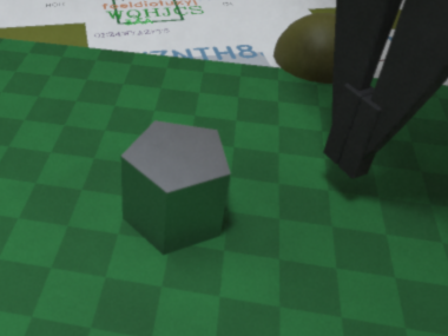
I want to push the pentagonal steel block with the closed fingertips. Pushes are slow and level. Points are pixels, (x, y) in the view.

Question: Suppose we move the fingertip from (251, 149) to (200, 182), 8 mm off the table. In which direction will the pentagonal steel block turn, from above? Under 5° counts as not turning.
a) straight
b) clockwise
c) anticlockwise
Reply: a
